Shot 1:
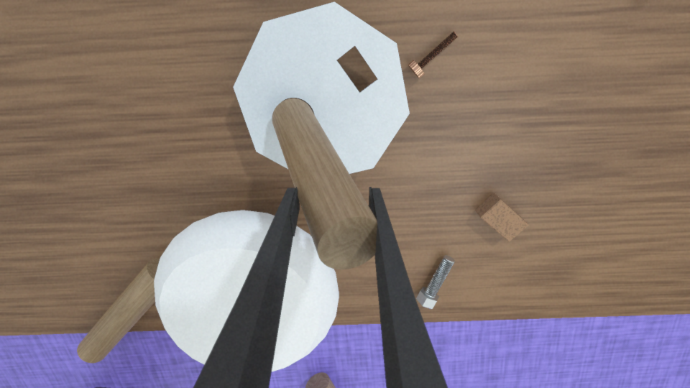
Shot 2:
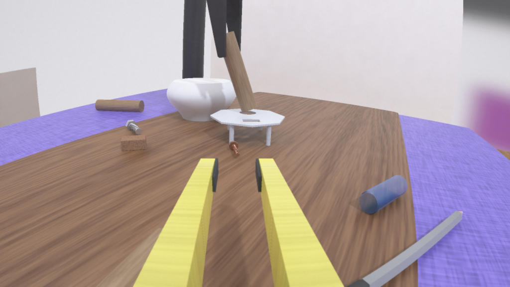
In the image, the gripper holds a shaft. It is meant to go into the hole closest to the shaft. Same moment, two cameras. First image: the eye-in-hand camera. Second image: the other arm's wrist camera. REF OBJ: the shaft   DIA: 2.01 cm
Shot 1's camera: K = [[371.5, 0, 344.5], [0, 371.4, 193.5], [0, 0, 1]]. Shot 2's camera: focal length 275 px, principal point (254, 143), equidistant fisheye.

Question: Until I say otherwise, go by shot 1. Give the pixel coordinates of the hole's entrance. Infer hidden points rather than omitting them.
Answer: (294, 118)
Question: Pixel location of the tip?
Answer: (292, 118)
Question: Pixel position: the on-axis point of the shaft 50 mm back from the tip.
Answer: (316, 169)
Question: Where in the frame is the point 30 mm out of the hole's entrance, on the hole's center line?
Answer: (285, 132)
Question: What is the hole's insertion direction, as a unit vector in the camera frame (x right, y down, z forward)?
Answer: [0.00, -0.39, 0.92]
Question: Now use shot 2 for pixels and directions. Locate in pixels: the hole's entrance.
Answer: (247, 112)
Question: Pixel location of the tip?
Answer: (248, 107)
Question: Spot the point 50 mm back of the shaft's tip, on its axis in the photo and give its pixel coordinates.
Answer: (236, 69)
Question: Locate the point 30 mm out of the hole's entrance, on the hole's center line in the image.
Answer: (248, 88)
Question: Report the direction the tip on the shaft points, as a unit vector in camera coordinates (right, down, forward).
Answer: [0.28, 0.85, 0.45]
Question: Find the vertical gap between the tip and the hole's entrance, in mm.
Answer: 6.3 mm
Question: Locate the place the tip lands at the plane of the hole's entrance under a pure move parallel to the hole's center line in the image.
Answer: (248, 112)
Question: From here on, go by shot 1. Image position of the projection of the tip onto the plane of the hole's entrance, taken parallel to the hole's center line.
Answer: (294, 115)
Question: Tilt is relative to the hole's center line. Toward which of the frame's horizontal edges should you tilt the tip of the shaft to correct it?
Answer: Toward the bottom edge
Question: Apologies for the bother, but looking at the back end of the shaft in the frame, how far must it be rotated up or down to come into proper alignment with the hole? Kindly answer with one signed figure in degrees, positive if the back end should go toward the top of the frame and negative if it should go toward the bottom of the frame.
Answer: +11.7°
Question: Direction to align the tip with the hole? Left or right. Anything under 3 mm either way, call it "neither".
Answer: neither
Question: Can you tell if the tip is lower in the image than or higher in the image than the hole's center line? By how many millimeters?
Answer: higher, 1.3 mm
